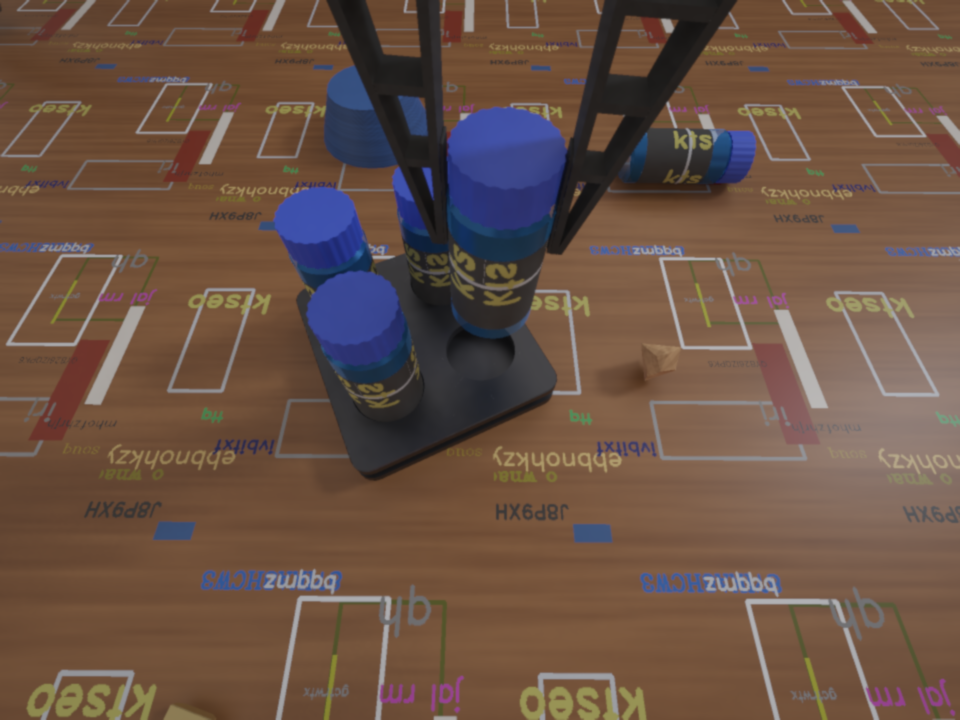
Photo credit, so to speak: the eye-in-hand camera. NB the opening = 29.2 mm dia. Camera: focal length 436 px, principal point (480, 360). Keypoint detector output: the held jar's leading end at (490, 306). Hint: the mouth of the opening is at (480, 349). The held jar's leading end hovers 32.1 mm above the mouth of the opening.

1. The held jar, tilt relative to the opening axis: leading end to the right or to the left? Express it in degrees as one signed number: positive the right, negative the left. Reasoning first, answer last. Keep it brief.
Leading end at (490, 306)
50 mm back along its center line: (501, 198)
If it were straight, that would be at (495, 191)
The difference has a component of 6.7 px to the right
At about 3.95 px/mm, that's 6.7 / 3.95 = 1.7 mm
Its upper end leans asin(1.7 / 50) = 2° that way, so its leading end points to the left
Final answer: -2
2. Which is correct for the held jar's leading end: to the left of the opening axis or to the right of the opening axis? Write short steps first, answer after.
Leading end at (490, 306), opening at (480, 349)
Gap along the axis ≈ 32.1 mm
Pushed straight in, it lands at (489, 351)
Its miss has a component of 8.4 px to the right
Scale that way ≈ 2.38 px/mm
Offset = 8.4 / 2.38 = 3.5 mm
Final answer: right
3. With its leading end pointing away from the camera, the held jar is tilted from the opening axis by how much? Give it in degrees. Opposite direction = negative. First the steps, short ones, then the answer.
If it were straight, the held jar would be seen about 36° from end-on
It's seen about 33° from end-on
Its upper end leans 36 - 33 = 3° nearer to the camera, so its leading end points further from the camera
Final answer: 3
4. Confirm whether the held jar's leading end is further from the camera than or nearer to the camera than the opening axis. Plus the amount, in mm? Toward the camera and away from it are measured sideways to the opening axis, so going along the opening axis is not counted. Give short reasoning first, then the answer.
Leading end at (490, 306), opening at (480, 349)
Gap along the axis ≈ 32.1 mm
Pushed straight in, it lands at (489, 351)
Its miss has a component of 2.3 px nearer to the camera
Scale that way ≈ 2.06 px/mm
Offset = 2.3 / 2.06 = 1.1 mm
Final answer: nearer, 1.1 mm
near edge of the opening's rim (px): (479, 380)
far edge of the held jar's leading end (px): (491, 279)
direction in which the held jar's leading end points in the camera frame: [-0.03, 0.43, 0.90]
